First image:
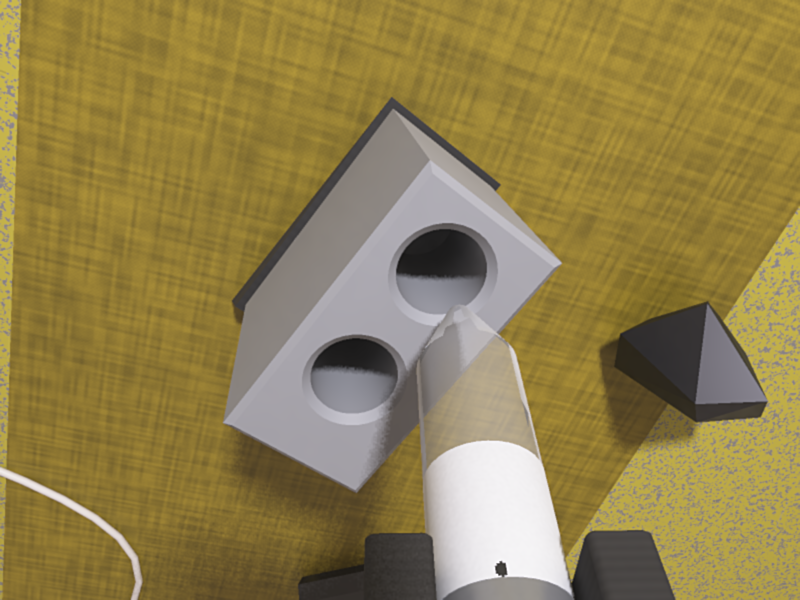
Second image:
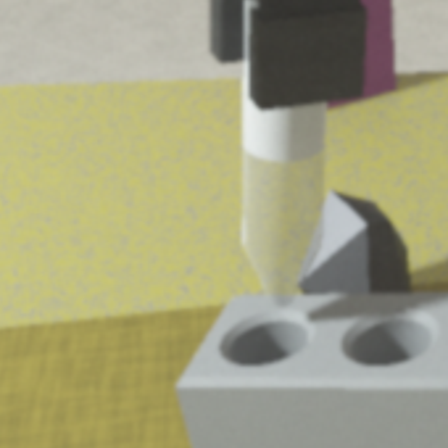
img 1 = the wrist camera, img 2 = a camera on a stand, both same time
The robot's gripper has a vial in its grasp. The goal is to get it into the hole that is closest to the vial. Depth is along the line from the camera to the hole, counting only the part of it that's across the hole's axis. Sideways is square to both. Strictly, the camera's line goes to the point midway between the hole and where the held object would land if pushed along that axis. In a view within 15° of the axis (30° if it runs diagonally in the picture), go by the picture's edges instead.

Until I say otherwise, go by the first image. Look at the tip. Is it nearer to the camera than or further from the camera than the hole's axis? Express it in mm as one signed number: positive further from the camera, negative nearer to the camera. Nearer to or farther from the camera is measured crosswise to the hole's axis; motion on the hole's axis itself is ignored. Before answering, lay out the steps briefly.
The first image: tip at (458, 313), hole at (443, 276)
The second image: tip at (281, 302), hole at (267, 337)
Let g be the gap along the axis, d the offset away from the first image's camera, and s the offset to the right in the first image
s ≈ -0.5 mm
In the first image it looks 8.9 mm out along the axis: 0.43 g + 0.9 d = 8.9
In the second image it looks 7.7 mm out along the axis: 0.85 g + 0.31 d + 0.42 s = 7.7
Solving: g = 6.9 mm, d = 6.6 mm
Final answer: 6.6
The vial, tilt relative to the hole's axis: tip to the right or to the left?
right
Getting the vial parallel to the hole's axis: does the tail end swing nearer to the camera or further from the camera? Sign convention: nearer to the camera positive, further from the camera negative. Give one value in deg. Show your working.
Tip at (458, 313)
50 mm back along its center line: (486, 502)
If it were straight, that would be at (525, 455)
The difference has a component of 32.7 px further from the camera
At about 4.9 px/mm, that's 32.7 / 4.9 = 6.7 mm
Its tail end leans asin(6.7 / 50) = 8° that way, so its tip points nearer to the camera
Final answer: 8
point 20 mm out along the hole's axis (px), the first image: (461, 315)
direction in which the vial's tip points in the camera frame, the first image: [-0.02, -0.59, 0.81]
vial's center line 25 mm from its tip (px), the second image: (283, 217)
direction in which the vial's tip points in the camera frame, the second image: [-0.06, 0.93, 0.37]
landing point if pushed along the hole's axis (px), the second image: (286, 324)
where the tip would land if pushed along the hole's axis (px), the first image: (452, 300)
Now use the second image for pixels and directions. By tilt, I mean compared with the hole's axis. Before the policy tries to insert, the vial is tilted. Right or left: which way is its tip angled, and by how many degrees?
Left, 12 degrees
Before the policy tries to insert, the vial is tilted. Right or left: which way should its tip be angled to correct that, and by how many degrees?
Right, 12 degrees
